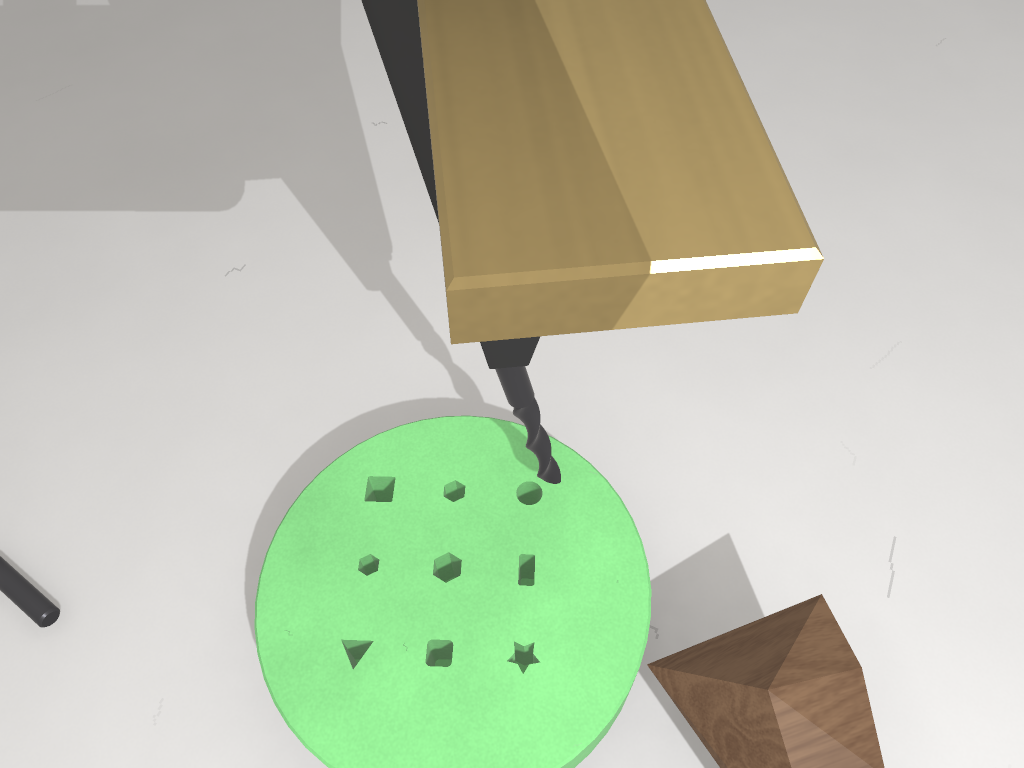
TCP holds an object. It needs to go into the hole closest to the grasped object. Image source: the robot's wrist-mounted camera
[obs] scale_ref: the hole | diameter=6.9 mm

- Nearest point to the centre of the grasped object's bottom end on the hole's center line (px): [529, 478]
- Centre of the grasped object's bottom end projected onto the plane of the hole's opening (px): [550, 492]
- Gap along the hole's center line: 8.2 mm
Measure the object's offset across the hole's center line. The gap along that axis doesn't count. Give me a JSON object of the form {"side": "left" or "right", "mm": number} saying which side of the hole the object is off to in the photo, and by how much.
{"side": "right", "mm": 5.5}
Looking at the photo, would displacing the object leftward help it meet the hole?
Yes
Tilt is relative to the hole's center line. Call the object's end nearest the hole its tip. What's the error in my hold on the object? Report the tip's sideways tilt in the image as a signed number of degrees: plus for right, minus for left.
10°
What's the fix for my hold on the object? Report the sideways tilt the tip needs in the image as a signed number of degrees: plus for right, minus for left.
-10°
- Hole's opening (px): [529, 493]
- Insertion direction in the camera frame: [0.03, 0.56, 0.83]
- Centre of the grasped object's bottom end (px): [550, 478]
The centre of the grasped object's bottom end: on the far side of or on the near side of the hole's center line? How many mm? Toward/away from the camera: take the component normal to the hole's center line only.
0.2 mm to the far side
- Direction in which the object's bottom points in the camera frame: [0.20, 0.55, 0.81]
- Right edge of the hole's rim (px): [542, 493]
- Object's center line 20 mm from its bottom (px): [536, 439]
